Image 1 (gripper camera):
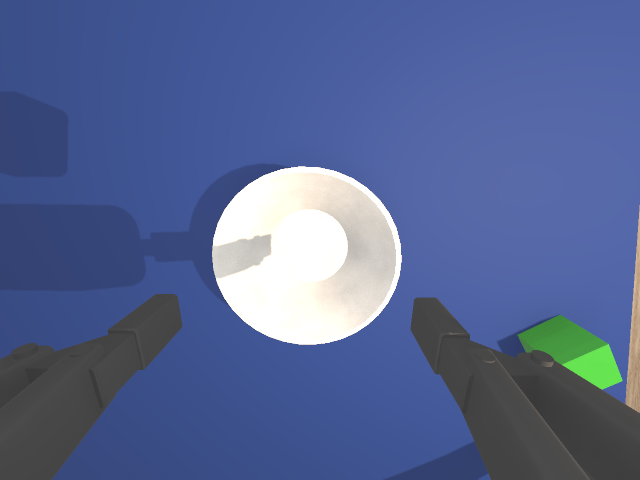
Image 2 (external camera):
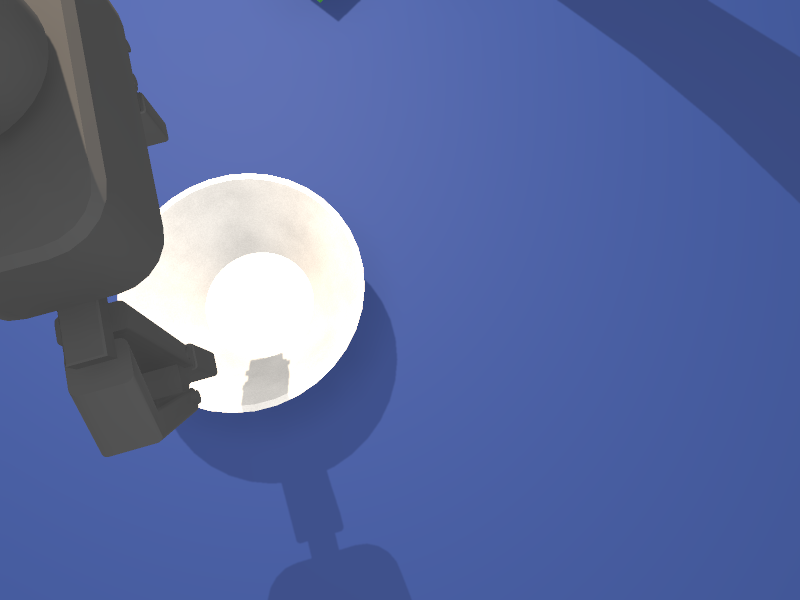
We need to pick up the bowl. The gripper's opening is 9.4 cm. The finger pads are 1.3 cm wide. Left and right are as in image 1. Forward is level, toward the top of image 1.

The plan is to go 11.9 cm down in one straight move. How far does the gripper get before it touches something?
About 8.0 cm
